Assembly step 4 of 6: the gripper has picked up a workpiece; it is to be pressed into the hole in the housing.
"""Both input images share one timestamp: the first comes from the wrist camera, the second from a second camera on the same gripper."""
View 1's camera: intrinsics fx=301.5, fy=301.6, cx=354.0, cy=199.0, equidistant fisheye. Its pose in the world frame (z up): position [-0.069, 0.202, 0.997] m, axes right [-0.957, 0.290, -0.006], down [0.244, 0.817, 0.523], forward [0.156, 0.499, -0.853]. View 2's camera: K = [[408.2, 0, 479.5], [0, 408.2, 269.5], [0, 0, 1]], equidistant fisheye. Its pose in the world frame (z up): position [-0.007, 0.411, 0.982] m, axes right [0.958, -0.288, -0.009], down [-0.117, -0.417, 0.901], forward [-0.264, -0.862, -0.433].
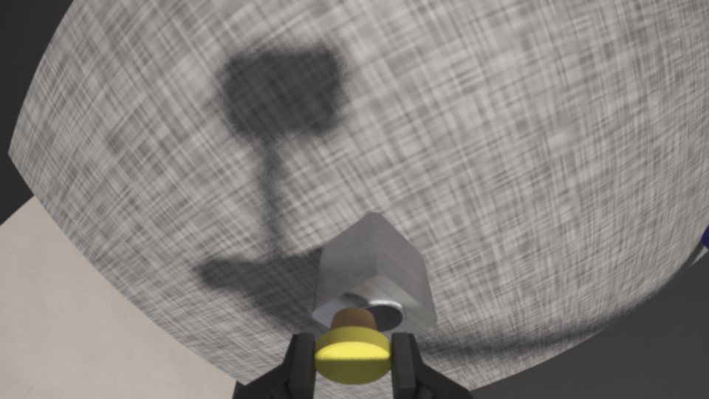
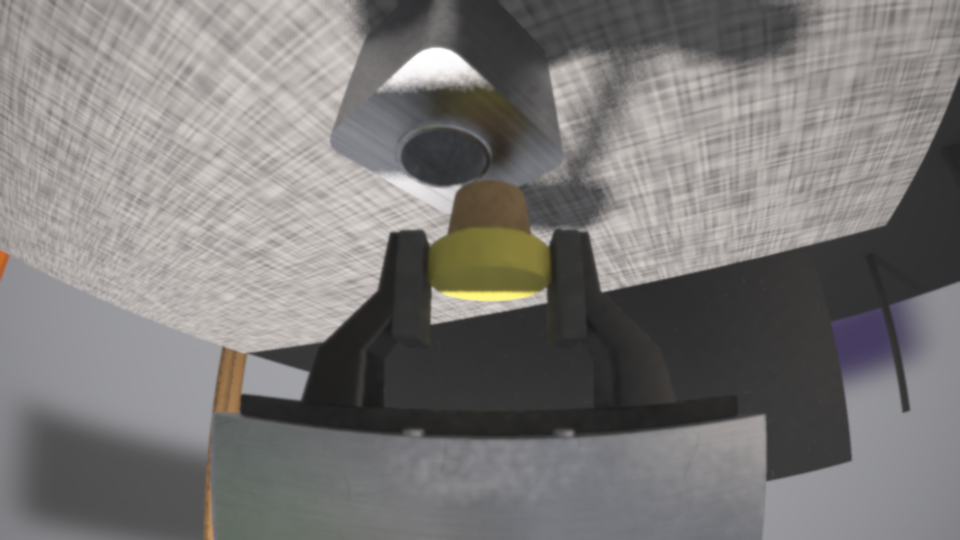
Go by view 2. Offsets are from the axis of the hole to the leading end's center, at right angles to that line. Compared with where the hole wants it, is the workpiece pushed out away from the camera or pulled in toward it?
Pushed out
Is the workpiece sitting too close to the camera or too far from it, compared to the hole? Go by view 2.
Too far
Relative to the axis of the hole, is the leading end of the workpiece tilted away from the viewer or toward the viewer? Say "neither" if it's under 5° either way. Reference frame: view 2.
Toward
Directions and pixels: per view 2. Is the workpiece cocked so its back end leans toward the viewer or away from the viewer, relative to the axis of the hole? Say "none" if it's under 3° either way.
Away
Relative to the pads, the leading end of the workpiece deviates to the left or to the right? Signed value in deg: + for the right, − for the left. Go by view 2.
0
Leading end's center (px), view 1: [353, 321]
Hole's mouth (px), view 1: [379, 319]
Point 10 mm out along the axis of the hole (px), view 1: [380, 335]
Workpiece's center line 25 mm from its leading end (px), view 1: [352, 364]
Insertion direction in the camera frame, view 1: [0.01, -0.52, 0.85]
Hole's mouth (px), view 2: [443, 160]
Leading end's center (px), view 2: [489, 198]
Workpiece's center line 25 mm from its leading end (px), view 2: [489, 279]
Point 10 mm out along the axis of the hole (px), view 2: [440, 187]
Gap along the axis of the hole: 7.3 mm
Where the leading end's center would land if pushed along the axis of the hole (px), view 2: [489, 178]
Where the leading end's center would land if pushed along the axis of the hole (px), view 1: [353, 309]
